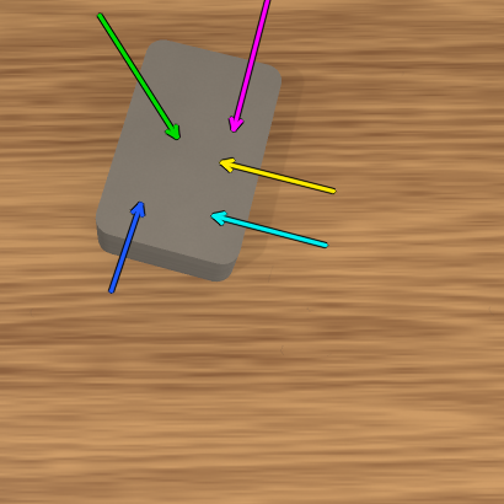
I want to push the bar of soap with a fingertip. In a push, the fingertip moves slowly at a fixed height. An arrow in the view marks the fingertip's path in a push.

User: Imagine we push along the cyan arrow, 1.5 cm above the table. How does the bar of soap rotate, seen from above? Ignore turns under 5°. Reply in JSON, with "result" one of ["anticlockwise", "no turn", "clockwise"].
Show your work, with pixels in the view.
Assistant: The push goes from [325, 245] to [213, 215].
In the view, it goes mostly left.
The center of mass is at [189, 158].
The push's line passes below the center of mass.
Pushing left, below the center of mass, turns it clockwise.
Answer: {"result": "clockwise"}
